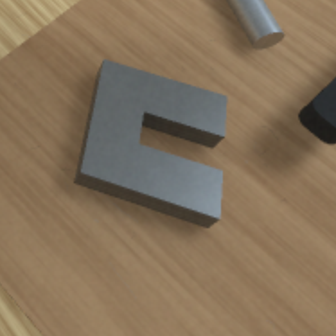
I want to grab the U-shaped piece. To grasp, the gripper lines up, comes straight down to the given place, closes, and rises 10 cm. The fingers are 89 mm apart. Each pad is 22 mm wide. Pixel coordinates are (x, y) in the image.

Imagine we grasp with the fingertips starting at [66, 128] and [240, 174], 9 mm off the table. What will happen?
It's held firmly, and lifts cleanly.
